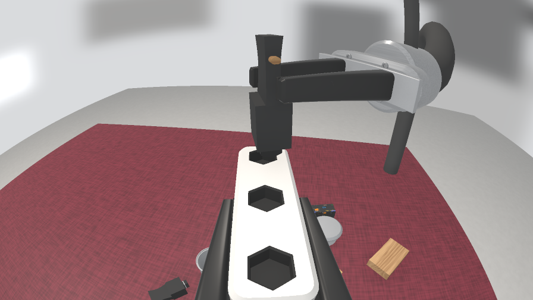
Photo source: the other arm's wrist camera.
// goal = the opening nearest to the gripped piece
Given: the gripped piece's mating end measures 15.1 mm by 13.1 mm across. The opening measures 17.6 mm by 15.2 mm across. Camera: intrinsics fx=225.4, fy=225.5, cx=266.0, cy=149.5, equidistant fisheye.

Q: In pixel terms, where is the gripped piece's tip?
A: (270, 151)

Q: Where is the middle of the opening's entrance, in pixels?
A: (262, 155)

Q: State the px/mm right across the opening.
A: 1.6

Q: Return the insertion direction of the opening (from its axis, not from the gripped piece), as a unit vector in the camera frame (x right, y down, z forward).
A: [-0.01, 0.86, 0.50]

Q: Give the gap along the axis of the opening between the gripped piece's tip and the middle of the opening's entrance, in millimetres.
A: 2.4 mm

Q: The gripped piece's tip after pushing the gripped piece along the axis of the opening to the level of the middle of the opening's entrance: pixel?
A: (270, 154)

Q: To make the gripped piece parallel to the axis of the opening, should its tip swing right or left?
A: left

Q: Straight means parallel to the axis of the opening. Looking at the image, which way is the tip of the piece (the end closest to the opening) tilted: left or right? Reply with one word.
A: right

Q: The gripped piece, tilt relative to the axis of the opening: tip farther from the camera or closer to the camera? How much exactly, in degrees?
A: farther, 1°

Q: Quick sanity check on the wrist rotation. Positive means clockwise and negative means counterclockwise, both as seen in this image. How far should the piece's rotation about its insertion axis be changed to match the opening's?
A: 8°

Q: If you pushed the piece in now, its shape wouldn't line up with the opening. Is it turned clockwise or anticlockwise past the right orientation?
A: It's turned anticlockwise past it.
